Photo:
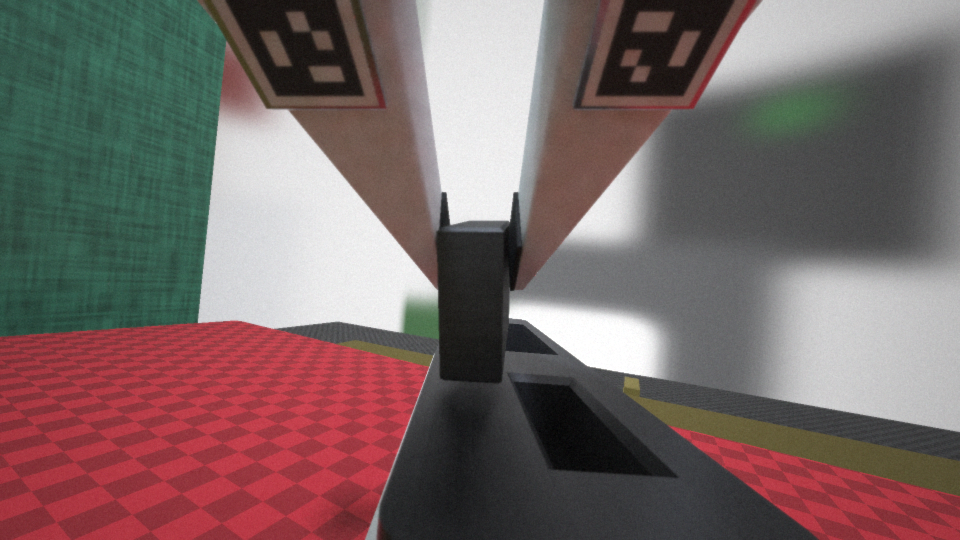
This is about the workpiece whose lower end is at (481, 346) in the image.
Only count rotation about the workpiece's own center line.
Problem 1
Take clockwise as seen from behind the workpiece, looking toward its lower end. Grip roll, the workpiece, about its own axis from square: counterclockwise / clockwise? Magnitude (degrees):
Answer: 7° clockwise
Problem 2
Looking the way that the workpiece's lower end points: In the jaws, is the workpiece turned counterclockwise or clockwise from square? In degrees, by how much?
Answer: 7° clockwise
